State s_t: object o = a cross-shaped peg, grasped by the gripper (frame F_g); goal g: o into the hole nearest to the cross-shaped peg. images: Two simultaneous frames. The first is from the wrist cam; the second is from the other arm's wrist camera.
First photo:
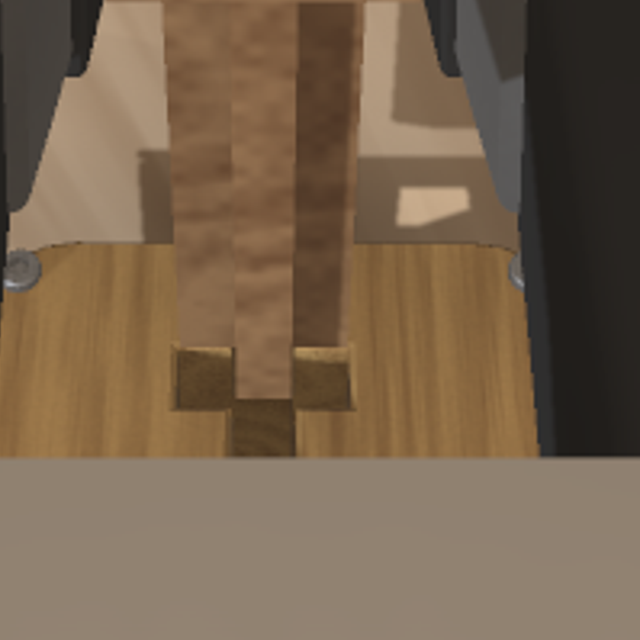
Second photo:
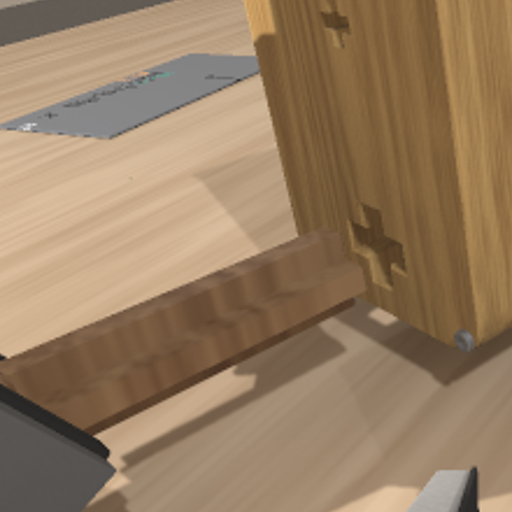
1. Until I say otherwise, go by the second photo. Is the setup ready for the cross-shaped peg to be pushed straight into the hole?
Yes. It's lined up and straight, so guide it straight in.
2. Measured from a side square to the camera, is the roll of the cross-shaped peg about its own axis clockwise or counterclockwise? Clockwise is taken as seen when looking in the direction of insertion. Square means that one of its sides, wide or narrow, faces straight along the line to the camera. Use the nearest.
clockwise
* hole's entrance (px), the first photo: (263, 376)
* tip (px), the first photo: (263, 325)
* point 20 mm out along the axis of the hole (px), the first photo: (263, 280)
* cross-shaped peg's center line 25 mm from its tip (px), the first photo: (263, 195)
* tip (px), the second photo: (341, 265)
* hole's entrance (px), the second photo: (376, 247)
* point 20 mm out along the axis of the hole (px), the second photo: (303, 280)
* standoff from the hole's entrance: 10.0 mm
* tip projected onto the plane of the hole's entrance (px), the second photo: (376, 249)
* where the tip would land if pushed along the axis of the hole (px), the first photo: (263, 372)
